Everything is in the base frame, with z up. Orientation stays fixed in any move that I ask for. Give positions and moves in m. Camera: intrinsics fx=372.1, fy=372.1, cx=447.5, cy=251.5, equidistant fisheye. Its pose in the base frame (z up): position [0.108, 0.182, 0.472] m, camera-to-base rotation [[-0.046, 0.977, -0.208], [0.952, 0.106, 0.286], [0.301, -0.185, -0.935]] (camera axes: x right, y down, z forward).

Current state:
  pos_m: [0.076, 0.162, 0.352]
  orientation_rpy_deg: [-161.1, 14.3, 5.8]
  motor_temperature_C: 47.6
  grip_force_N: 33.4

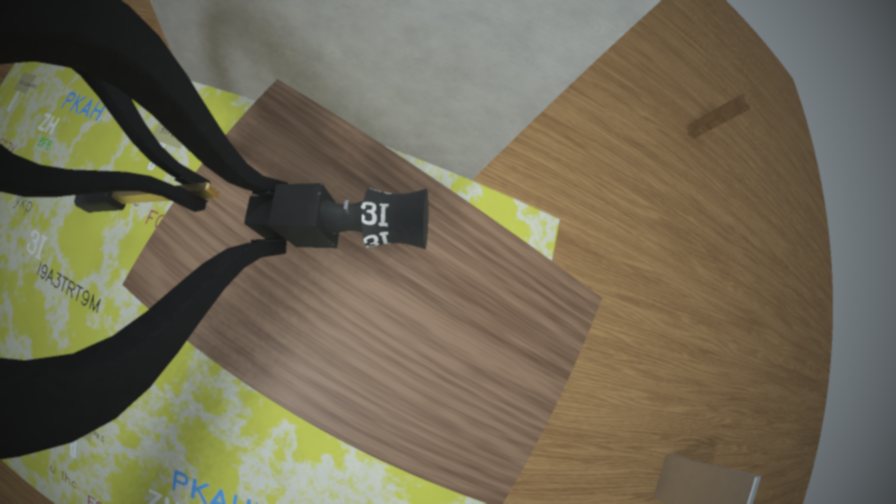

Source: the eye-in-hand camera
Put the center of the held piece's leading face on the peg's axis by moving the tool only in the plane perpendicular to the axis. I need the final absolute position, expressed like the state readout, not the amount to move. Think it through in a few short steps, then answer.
Now at [0.076, 0.162, 0.352]
Move by [-0.012, 0.001, -0.004]
x: 0.076 - 0.012 = 0.064
y: 0.162 + 0.001 = 0.163
z: 0.352 - 0.004 = 0.348
Final answer: [0.064, 0.163, 0.348]
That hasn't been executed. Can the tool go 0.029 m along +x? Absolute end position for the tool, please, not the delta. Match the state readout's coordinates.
[0.105, 0.162, 0.352]
